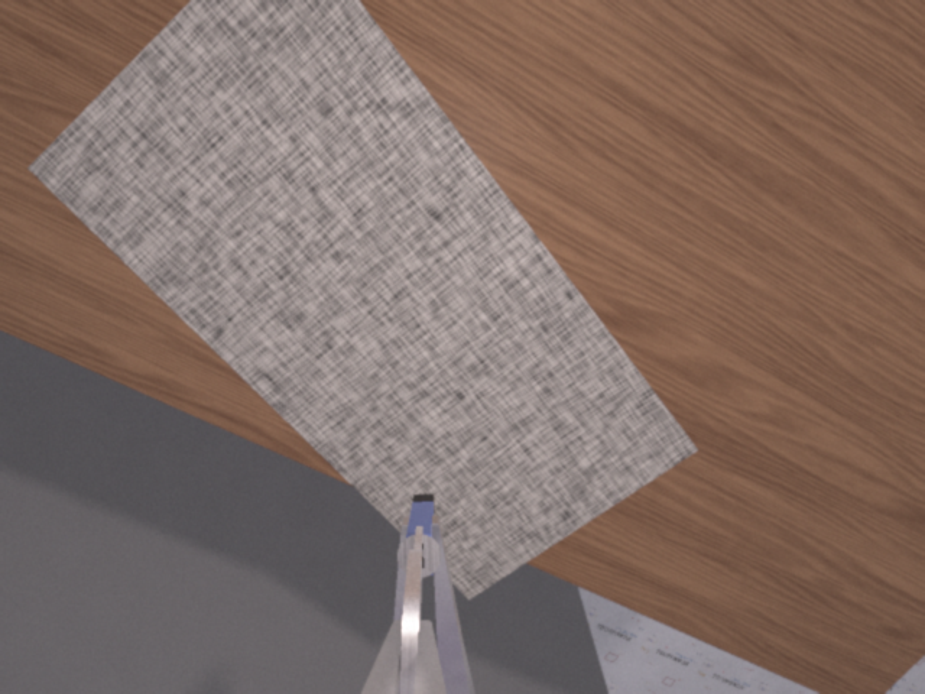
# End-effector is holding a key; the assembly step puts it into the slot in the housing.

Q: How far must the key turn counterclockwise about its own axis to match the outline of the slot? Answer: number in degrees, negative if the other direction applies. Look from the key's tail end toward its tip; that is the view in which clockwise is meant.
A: 4.0

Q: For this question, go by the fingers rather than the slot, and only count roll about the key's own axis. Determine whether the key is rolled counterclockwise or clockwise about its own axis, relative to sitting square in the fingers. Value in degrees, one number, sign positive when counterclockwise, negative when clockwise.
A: -0.1

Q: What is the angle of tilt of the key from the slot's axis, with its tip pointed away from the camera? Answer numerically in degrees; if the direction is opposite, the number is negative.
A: -7.5

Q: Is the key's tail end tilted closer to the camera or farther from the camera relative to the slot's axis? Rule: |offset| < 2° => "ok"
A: farther

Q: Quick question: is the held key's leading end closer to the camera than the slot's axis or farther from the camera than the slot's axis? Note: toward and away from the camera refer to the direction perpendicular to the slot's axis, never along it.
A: closer

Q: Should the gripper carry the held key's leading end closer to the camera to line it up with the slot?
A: no

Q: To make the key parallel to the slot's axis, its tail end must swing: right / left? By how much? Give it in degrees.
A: 1.4° left
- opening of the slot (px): [419, 555]
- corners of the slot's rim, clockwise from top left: [414, 543], [423, 543], [424, 568], [415, 568]
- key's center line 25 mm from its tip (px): [415, 580]
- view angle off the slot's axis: 22.8°
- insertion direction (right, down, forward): [-0.04, -0.01, 1.00]
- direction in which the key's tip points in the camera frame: [-0.04, -0.15, 0.99]
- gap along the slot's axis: 2.8 mm
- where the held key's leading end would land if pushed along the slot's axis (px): [419, 525]
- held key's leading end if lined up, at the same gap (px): [418, 560]
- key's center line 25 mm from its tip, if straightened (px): [414, 567]
